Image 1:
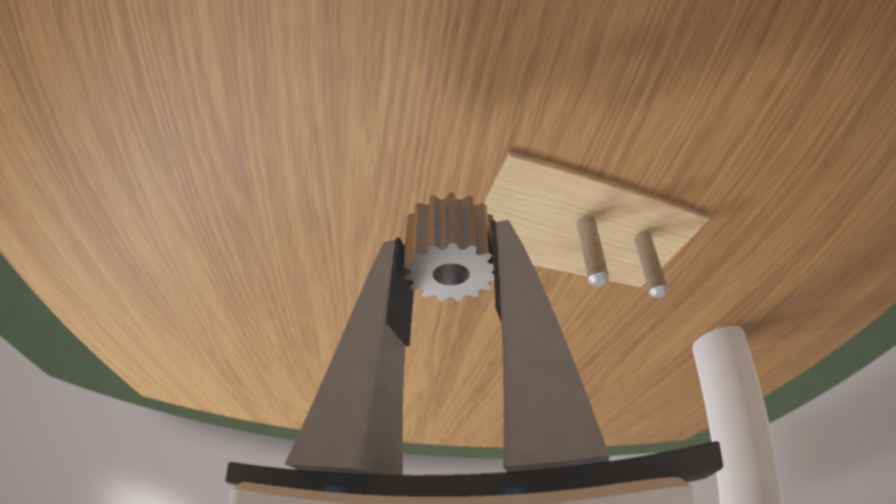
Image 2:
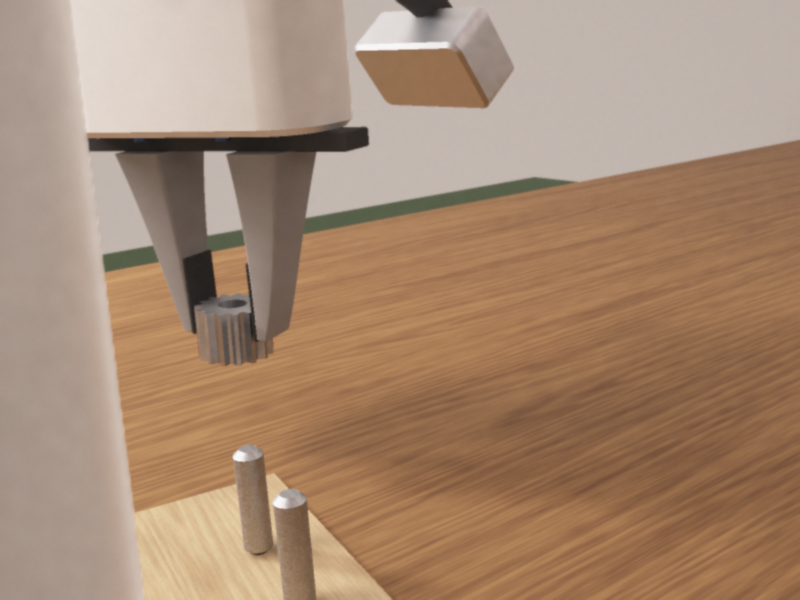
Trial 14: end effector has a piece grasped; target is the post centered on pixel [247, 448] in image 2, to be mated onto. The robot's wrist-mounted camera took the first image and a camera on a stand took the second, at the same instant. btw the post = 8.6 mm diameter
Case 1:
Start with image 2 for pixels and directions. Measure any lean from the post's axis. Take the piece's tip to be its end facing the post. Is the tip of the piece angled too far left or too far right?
Too far left
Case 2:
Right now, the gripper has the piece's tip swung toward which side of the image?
Left
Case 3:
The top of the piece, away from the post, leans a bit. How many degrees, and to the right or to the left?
1.8° to the right
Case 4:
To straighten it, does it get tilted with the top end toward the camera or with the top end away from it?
Top away
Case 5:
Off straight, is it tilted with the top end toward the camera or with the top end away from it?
Top toward
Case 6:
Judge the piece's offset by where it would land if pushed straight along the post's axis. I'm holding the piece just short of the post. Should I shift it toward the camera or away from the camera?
I should shift it toward the camera.
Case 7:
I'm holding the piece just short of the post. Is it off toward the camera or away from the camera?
It's off away from the camera.
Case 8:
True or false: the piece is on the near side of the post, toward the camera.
False
